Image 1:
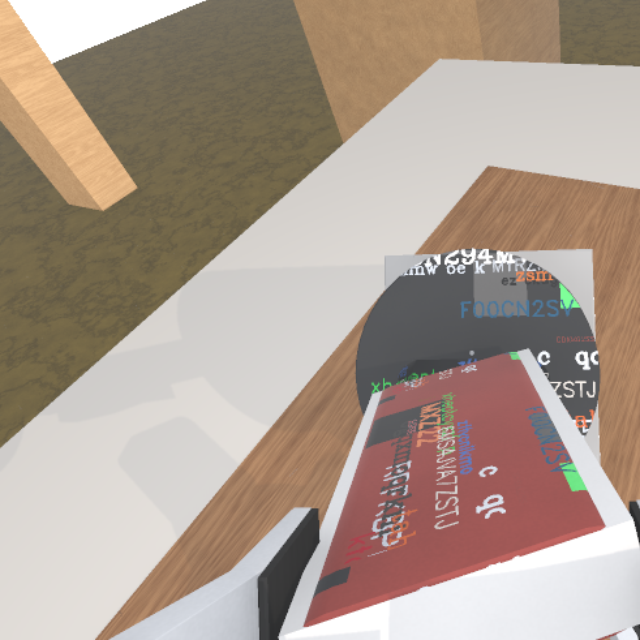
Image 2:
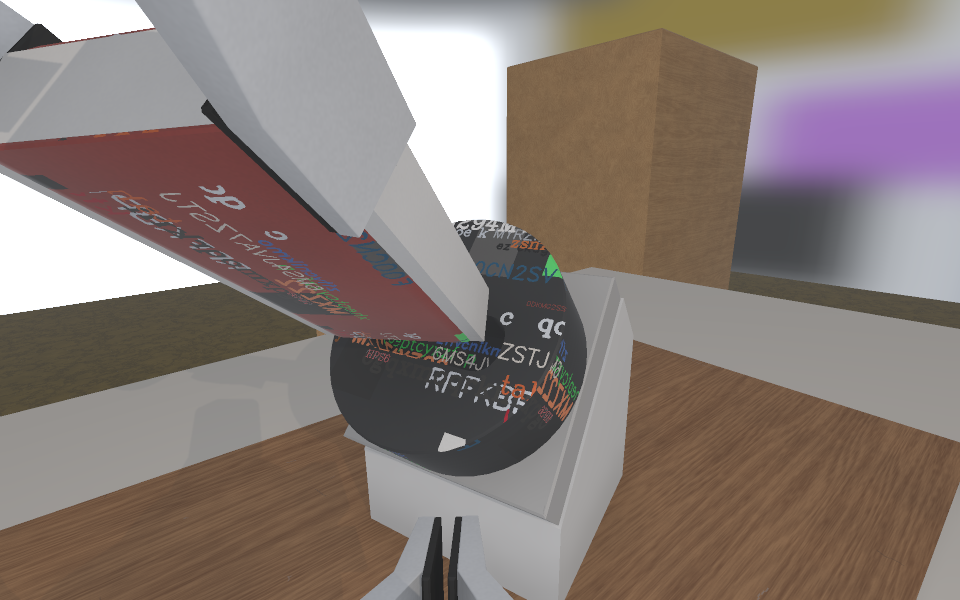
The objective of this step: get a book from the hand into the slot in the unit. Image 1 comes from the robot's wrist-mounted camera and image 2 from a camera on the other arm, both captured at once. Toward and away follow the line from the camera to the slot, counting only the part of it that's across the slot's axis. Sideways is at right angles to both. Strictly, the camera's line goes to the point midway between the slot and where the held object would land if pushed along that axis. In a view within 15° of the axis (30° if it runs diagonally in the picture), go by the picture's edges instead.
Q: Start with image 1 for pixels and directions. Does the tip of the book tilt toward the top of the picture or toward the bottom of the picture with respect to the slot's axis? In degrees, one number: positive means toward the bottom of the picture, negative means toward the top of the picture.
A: -8

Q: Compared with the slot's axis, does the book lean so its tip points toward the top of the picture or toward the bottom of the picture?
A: up

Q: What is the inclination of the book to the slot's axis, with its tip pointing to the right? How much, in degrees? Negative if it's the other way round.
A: -14

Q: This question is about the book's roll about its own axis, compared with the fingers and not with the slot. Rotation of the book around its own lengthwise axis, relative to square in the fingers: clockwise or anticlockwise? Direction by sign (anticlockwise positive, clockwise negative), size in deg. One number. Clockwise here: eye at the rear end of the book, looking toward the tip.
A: +13

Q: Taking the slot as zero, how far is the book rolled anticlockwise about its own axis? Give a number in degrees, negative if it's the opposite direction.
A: +13

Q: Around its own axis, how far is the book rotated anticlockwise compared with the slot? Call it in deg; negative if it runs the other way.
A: +13
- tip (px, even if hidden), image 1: [457, 394]
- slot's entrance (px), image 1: [472, 386]
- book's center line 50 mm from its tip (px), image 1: [461, 451]
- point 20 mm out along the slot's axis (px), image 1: [463, 396]
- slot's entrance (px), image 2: [430, 332]
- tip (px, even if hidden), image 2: [404, 312]
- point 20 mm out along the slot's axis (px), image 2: [406, 308]
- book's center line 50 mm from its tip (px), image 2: [342, 261]
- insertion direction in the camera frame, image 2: [0.38, 0.52, 0.77]
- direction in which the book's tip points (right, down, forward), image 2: [0.22, 0.35, 0.91]
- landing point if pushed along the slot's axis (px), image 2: [423, 330]
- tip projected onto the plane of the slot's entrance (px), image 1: [464, 386]
